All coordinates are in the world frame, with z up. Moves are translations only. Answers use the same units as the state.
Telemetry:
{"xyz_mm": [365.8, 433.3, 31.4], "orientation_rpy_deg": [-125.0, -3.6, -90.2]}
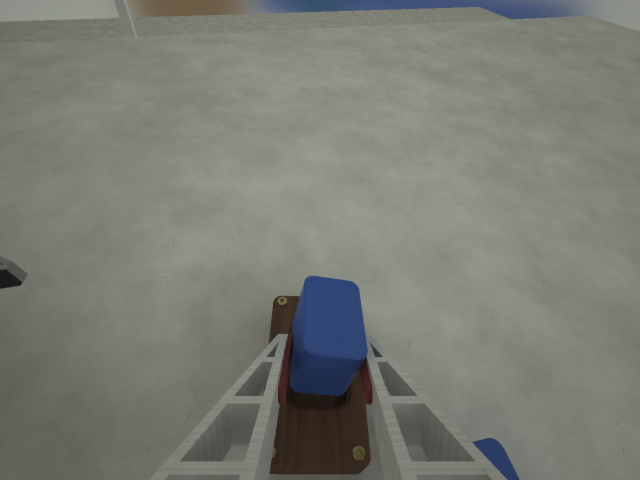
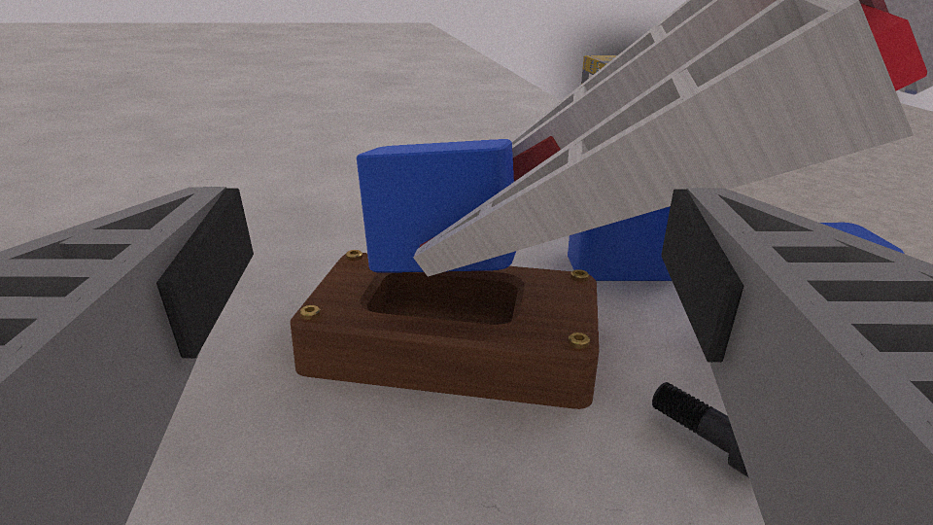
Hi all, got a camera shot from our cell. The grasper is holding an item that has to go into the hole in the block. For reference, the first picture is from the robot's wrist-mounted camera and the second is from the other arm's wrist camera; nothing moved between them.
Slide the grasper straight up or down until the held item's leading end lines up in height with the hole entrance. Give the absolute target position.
[365.8, 433.3, 20.2]
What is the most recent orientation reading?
[-125.0, -3.6, -90.2]
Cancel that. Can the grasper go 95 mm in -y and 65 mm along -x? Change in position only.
[-65.0, -95.0, 0.0]
